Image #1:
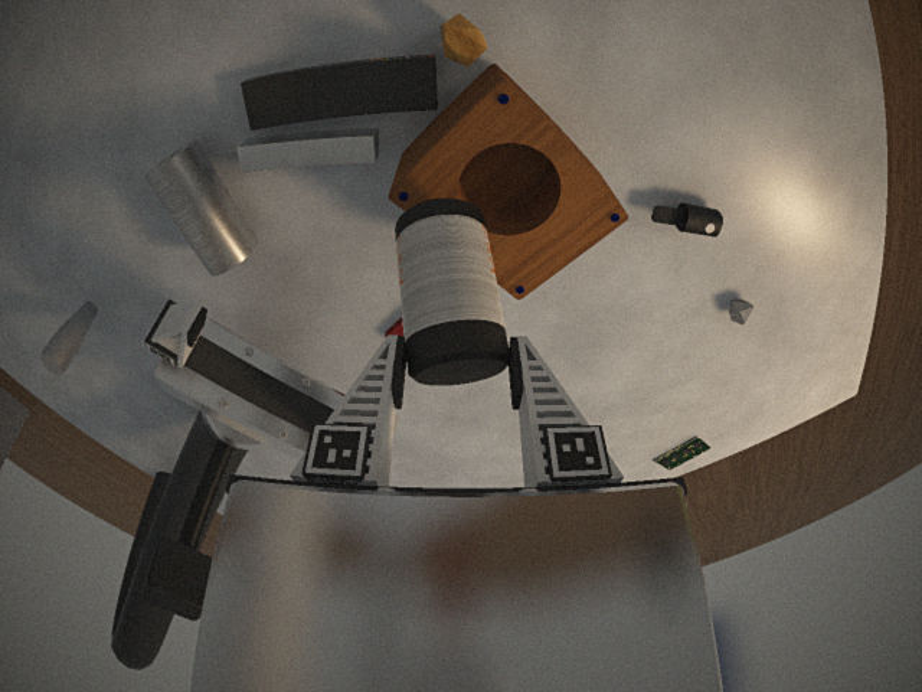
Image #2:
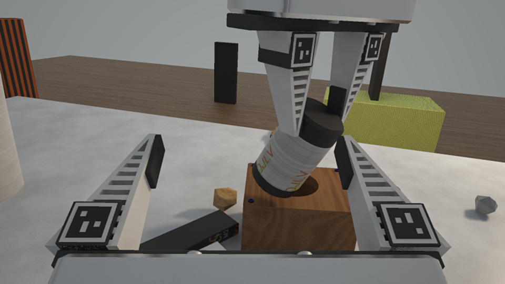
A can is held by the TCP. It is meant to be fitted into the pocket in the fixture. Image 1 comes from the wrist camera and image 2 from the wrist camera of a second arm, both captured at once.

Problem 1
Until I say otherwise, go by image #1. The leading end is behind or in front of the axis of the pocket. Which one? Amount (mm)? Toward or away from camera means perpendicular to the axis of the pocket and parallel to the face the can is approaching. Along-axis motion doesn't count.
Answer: Behind, 4.9 mm
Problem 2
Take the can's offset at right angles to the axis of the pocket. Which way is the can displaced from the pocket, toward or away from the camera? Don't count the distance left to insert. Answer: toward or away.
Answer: away
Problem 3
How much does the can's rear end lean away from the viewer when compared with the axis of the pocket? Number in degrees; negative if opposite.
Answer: 27
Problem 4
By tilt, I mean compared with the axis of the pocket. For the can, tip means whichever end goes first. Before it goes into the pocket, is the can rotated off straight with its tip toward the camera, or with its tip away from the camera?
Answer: It's rotated with its tip toward the camera.
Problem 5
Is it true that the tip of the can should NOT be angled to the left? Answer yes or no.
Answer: yes
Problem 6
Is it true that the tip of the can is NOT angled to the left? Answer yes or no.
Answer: no
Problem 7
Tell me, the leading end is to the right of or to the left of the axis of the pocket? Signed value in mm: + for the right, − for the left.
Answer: -29.6
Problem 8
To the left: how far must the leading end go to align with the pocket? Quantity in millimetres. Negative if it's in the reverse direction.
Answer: -29.6
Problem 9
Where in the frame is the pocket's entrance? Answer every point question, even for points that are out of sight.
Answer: (509, 191)
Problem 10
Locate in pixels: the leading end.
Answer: (439, 222)
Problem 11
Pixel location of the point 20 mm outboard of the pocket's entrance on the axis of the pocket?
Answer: (514, 213)
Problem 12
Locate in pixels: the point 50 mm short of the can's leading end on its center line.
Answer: (455, 339)
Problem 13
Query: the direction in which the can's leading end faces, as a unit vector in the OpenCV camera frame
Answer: [-0.14, -0.94, 0.32]
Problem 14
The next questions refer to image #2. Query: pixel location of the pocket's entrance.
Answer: (291, 182)
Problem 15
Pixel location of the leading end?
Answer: (273, 180)
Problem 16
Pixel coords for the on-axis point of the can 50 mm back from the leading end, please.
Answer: (310, 128)
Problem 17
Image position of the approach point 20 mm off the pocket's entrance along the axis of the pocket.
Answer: (293, 159)
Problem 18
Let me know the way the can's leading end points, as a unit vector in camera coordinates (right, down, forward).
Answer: [-0.43, 0.72, 0.55]
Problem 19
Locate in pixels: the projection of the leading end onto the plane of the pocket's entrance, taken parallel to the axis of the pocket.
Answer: (271, 197)
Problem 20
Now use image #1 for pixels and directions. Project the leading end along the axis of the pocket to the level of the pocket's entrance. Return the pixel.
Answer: (440, 206)
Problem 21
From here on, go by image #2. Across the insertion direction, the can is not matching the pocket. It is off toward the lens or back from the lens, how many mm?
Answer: Toward the lens, 26.6 mm.
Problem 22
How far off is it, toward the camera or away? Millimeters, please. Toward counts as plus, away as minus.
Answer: +26.6 mm
